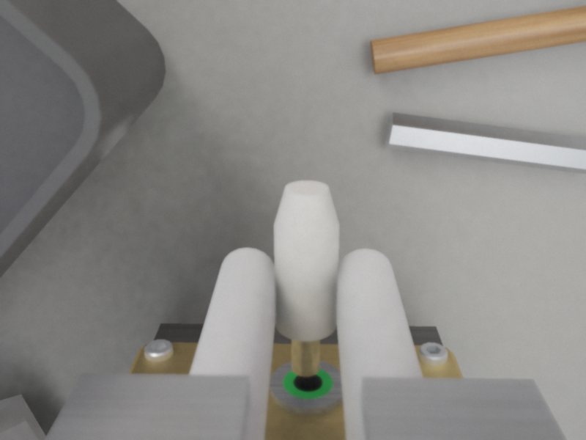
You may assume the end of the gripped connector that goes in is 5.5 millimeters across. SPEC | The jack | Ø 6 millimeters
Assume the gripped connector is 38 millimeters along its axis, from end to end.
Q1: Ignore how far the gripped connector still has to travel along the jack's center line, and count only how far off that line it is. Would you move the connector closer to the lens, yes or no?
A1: No
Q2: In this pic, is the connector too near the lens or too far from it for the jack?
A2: Too near
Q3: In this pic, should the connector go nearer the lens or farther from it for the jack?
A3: Farther
